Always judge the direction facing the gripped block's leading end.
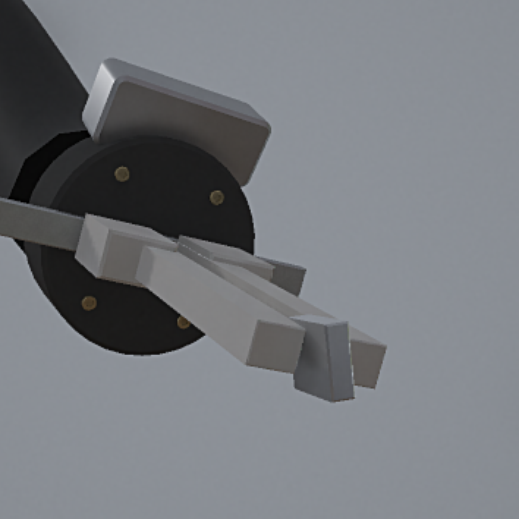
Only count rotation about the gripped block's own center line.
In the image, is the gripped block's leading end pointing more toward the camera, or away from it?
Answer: Toward
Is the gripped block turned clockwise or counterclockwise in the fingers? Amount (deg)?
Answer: 18° counterclockwise
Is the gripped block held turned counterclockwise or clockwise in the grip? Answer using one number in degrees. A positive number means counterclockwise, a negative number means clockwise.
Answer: 18
